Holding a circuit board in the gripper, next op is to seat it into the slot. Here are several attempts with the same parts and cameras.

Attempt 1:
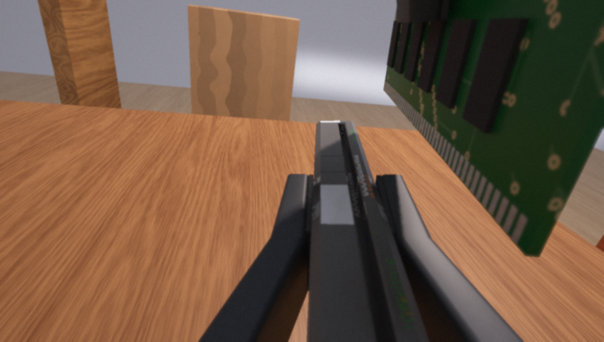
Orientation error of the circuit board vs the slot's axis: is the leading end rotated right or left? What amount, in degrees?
left, 4°

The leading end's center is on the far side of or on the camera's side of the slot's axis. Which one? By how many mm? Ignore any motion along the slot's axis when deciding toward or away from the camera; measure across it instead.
far side, 6.3 mm

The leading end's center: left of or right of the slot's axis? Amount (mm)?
right, 15.3 mm
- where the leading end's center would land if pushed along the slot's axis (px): (411, 171)
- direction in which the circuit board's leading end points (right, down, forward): [-0.05, 0.90, 0.44]

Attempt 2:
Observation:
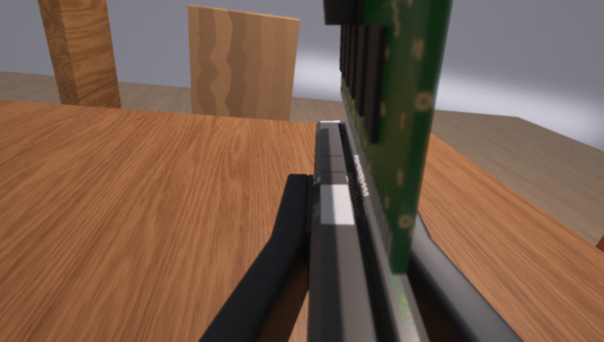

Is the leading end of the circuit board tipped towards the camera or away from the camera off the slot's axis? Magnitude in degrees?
0°

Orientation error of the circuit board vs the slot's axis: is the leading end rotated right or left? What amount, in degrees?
0°

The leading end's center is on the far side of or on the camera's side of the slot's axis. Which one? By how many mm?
0.0 mm

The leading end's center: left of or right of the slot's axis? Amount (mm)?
0.0 mm
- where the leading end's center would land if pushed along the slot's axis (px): (352, 175)
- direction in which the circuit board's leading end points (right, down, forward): [0.02, 0.90, 0.43]

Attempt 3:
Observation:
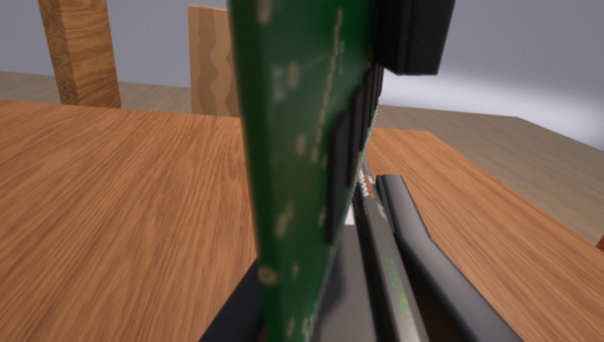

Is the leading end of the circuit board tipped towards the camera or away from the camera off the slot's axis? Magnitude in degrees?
away, 3°

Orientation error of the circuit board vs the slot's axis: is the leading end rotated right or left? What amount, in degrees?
left, 1°

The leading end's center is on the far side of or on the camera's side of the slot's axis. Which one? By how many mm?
camera's side, 9.9 mm

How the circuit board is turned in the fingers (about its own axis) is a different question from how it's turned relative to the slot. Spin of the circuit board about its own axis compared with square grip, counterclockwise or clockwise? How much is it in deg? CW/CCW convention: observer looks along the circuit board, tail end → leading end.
clockwise, 14°

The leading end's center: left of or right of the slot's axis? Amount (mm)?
right, 0.6 mm
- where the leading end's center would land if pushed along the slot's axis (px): (353, 193)
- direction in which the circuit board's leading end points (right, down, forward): [0.02, 0.88, 0.48]

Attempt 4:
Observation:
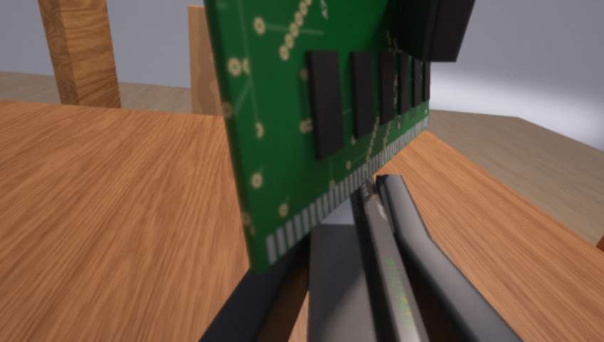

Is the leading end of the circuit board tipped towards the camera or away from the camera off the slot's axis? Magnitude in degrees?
towards, 7°

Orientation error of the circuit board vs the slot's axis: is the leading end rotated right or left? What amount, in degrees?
right, 7°

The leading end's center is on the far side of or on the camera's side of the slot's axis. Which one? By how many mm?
camera's side, 3.9 mm

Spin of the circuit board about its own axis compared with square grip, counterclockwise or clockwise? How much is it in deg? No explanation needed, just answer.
clockwise, 29°

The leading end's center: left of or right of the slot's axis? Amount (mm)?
right, 7.8 mm
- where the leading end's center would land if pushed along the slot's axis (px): (382, 184)
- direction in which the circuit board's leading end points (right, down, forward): [0.10, 0.95, 0.29]

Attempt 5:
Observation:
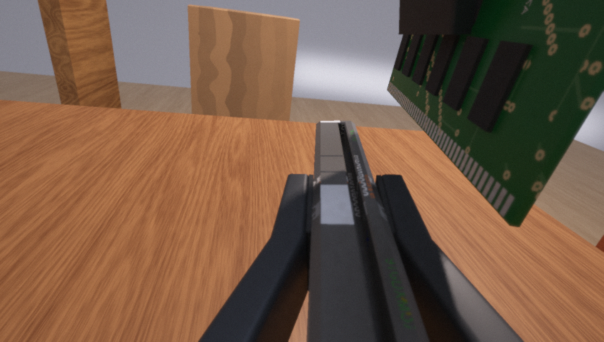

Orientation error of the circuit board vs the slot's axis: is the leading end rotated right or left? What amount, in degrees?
left, 11°

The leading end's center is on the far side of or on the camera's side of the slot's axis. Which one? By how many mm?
far side, 18.4 mm

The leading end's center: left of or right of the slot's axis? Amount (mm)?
right, 16.9 mm
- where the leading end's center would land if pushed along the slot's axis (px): (416, 155)
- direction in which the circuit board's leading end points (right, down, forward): [-0.17, 0.88, 0.45]
